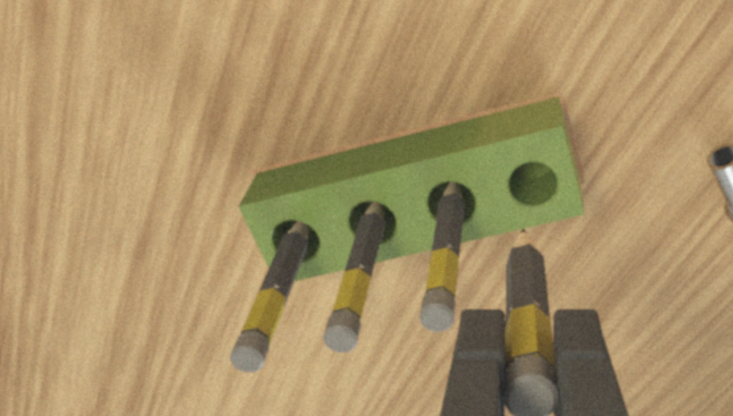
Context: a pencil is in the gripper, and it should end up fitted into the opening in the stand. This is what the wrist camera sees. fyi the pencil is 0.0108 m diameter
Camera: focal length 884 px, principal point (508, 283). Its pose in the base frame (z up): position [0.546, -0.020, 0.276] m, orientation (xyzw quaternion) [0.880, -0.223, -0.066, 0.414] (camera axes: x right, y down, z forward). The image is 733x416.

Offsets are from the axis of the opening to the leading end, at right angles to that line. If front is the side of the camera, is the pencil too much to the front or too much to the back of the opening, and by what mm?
Too much to the front, 18 mm.

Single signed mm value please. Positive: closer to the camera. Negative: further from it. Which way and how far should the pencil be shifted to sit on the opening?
-18

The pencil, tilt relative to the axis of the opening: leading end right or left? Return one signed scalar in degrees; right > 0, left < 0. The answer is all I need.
-1

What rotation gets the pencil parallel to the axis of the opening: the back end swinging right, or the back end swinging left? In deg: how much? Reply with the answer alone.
left, 1°

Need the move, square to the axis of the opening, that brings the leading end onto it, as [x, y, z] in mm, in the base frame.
[-4.4, -17.4, 5.4]

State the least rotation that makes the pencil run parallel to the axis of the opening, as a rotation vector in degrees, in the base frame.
[9, -5, 1]

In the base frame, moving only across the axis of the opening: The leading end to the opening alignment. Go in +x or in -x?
-x

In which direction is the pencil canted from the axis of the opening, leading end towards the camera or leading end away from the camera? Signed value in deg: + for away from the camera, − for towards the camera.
10

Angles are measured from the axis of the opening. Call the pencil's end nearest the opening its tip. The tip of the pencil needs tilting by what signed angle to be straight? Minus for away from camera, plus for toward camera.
+10°
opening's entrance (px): (533, 184)
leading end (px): (523, 230)
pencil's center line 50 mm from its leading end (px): (526, 298)
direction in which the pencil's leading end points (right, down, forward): [0.00, -0.39, 0.92]
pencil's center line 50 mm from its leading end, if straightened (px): (524, 328)
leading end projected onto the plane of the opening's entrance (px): (522, 139)
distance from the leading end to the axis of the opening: 1.9 cm
